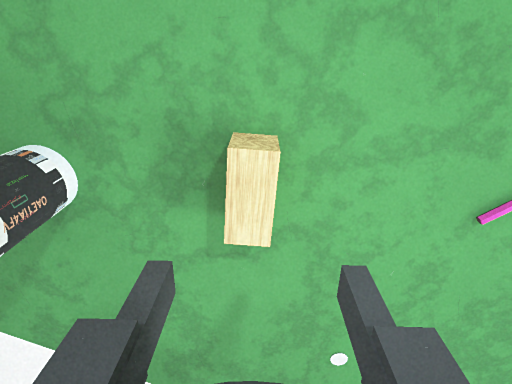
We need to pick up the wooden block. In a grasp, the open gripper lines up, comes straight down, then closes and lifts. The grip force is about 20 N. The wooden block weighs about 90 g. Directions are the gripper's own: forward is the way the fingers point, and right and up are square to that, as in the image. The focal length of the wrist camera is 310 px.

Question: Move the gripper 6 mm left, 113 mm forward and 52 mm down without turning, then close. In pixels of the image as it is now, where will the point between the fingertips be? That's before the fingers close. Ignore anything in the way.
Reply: (251, 242)

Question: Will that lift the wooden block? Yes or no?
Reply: No

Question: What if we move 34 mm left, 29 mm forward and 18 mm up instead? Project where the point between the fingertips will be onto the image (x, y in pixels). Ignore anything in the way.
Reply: (199, 219)

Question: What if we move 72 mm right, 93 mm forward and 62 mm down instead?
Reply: (338, 267)

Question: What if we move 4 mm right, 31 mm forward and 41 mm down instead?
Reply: (262, 297)

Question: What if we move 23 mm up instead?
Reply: (257, 242)
